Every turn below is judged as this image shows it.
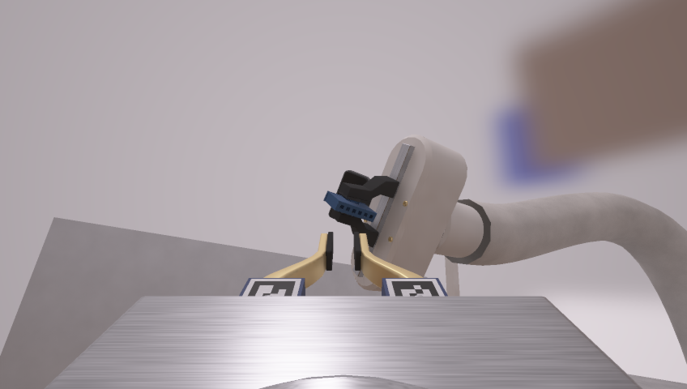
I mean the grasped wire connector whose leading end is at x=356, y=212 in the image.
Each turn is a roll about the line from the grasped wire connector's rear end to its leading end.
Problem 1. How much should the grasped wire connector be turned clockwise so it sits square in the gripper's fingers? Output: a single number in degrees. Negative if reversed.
-4

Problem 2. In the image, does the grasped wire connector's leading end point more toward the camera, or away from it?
Toward
